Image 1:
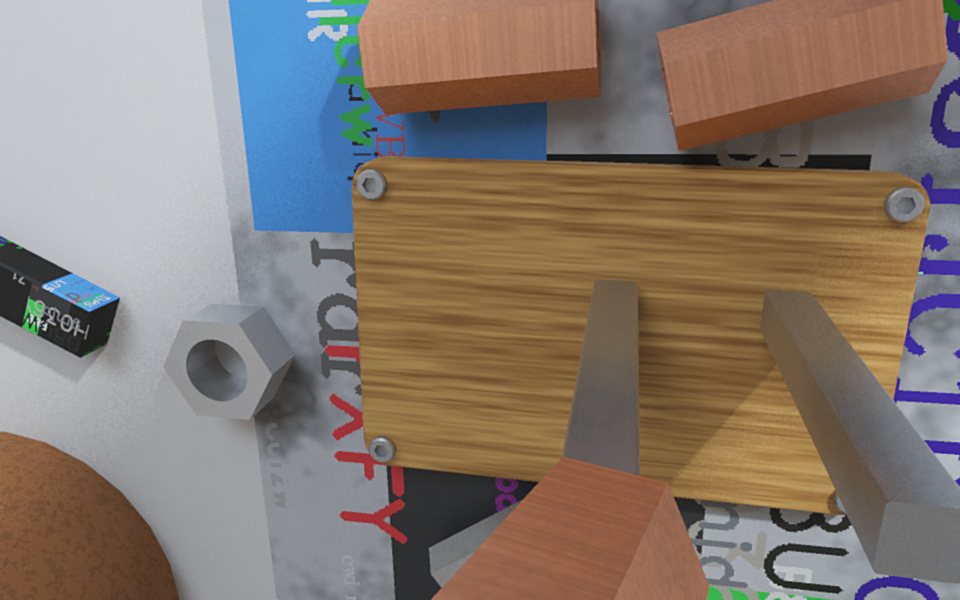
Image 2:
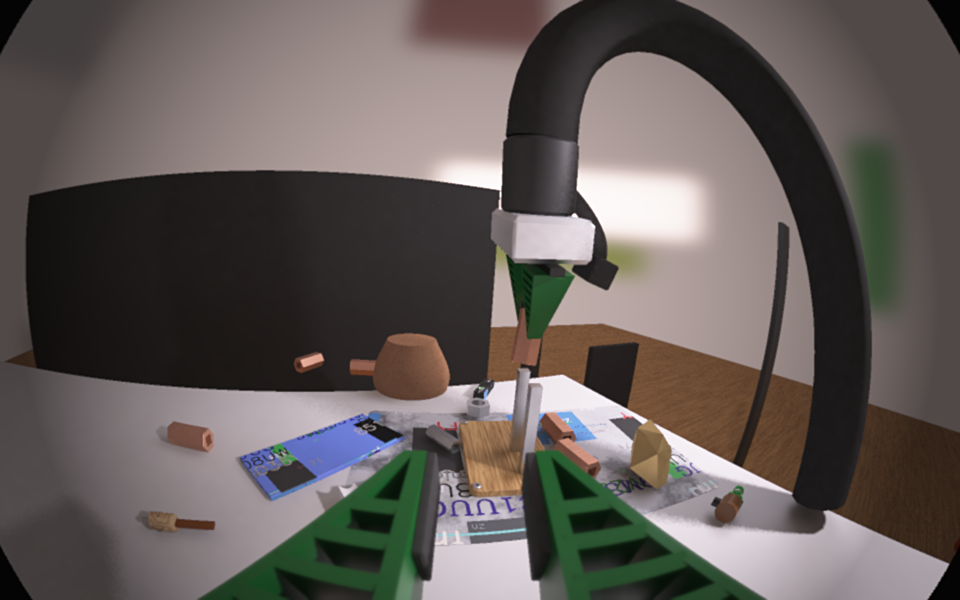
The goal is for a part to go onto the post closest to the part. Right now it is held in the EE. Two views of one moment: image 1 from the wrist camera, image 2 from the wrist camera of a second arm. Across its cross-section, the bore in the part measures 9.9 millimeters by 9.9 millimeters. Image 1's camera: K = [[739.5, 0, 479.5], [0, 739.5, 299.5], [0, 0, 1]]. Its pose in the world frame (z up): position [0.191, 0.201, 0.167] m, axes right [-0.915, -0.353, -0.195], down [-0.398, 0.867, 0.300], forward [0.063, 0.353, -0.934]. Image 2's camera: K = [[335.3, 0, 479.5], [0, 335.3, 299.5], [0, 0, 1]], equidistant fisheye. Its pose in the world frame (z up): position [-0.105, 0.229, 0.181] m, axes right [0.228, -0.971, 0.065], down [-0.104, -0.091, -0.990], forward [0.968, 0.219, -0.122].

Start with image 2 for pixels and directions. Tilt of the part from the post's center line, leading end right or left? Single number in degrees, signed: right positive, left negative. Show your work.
Leading end at [522, 363]
20 mm back along its center line: [527, 340]
If it were straight, that would be at [525, 340]
The difference has a component of 2.3 px right
At about 1.17 px/mm, that's 2.3 / 1.17 = 2.0 mm
Its tail end leans asin(2.0 / 20) = 6° that way, so its leading end points left
So: -6
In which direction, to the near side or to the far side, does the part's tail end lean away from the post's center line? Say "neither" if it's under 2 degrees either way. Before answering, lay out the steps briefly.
If it were straight, the part would be seen about 73° from end-on
It's seen about 87° from end-on
Its tail end leans 87 - 73 = 14° to the far side, so its leading end points to the near side
So: far side
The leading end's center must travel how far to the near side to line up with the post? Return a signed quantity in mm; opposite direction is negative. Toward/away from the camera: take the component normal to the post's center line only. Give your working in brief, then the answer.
Image 2: leading end at [522, 363], post at [523, 370]
Image 1: leading end at [602, 553], post at [597, 505]
Let g be the gap along the axis, d the offset away from image 2's camera, and s the offset to the right in image 2
s ≈ -1.4 mm
In image 2 it looks 5.9 mm out along the axis: 0.95 g + 0.31 d = 5.9
In image 1 it looks 1.0 mm across the axis (right is positive): -0.96 d + 0.27 s = 1.0
Solving: g = 6.7 mm, d = -1.4 mm
So: -1.4
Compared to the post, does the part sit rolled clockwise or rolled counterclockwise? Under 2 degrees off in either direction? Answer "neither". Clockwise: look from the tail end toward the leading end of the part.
clockwise
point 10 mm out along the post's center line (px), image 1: [592, 557]
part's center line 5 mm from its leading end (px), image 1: [591, 574]
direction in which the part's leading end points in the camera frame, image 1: [0.39, -0.12, 0.91]
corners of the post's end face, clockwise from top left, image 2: [517, 368], [527, 368], [530, 371], [519, 371]
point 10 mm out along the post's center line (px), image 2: [525, 359]
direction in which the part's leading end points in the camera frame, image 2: [-0.20, 0.97, -0.11]
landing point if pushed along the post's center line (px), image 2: [522, 370]
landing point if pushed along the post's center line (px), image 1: [604, 519]
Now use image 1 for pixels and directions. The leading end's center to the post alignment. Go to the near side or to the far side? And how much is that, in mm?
1.8 mm to the near side
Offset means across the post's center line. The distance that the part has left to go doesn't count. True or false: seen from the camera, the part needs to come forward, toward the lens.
True
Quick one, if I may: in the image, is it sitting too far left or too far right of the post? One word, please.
right
